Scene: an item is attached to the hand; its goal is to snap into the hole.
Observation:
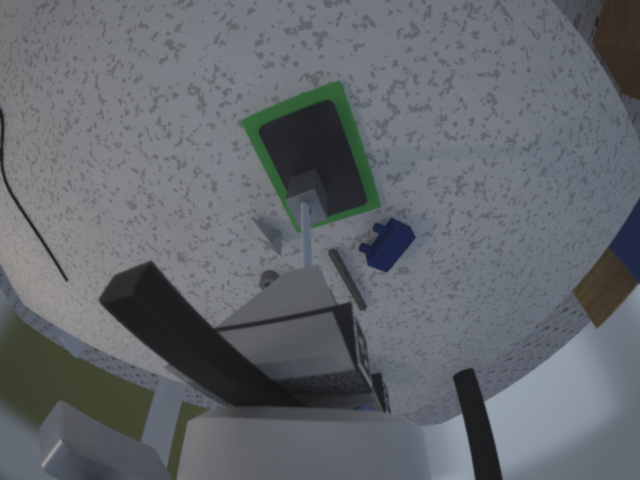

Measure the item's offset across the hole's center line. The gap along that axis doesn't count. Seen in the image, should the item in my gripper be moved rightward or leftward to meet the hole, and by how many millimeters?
Rightward, 1 mm
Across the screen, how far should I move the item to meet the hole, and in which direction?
1 mm to the right
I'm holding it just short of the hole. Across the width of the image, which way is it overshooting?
To the left.
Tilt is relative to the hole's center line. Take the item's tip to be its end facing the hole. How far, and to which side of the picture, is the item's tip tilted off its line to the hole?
4.6° to the left
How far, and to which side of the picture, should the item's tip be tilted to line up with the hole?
4.6° to the right
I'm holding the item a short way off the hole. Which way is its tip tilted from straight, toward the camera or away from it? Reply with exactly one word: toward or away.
toward
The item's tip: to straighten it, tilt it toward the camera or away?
Away, by 8.5°.
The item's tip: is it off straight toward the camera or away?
Toward, by 8.5°.
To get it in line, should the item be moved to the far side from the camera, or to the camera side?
To the far side from the camera, 3 mm.
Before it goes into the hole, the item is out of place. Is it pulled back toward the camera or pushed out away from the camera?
Pulled back
